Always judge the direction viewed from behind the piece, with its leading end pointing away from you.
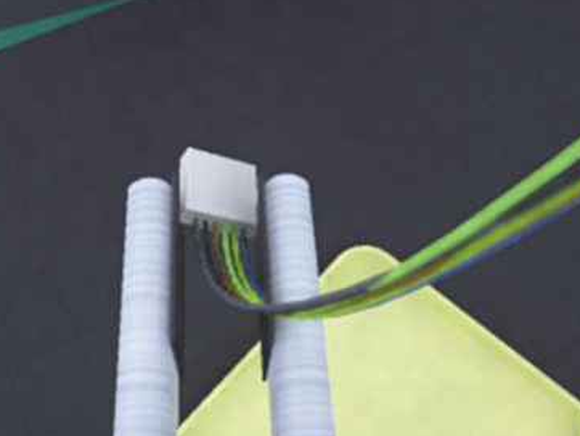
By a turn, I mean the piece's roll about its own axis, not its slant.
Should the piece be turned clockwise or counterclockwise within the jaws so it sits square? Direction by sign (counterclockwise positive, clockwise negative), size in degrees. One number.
+27
